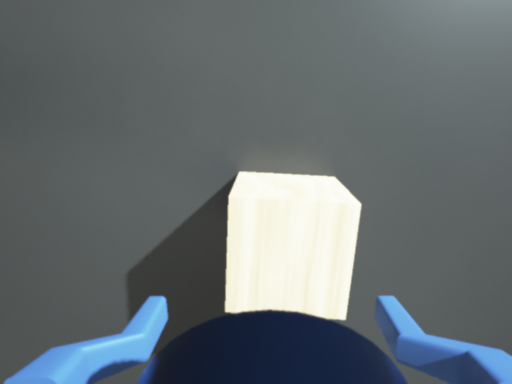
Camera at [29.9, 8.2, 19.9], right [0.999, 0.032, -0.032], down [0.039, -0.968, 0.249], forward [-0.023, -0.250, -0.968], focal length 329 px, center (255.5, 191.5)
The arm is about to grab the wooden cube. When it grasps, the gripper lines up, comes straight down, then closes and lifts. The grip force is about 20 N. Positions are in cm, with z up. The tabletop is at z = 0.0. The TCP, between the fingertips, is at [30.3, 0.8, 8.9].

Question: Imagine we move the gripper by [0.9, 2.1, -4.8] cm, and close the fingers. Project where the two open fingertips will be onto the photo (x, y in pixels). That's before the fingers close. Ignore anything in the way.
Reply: [210, 217] and [367, 215]

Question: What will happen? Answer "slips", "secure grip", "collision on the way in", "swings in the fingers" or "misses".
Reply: secure grip
